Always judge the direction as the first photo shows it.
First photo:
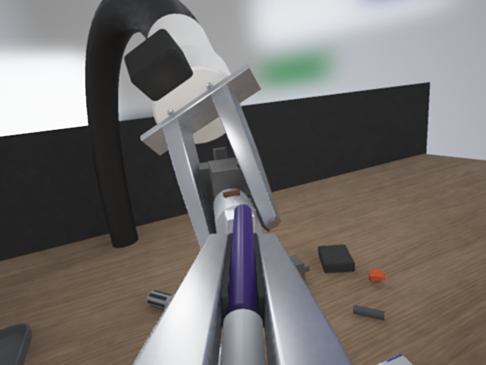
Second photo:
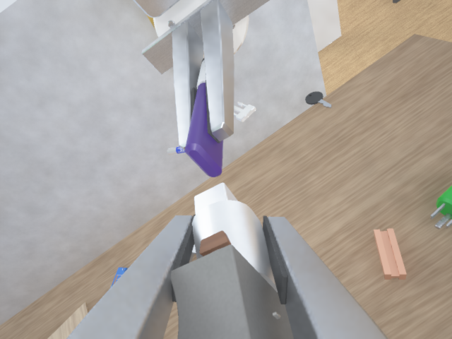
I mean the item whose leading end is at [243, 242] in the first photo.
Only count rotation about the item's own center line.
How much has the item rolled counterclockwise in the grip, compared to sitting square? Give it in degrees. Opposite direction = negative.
-28
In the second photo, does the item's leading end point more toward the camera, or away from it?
Away
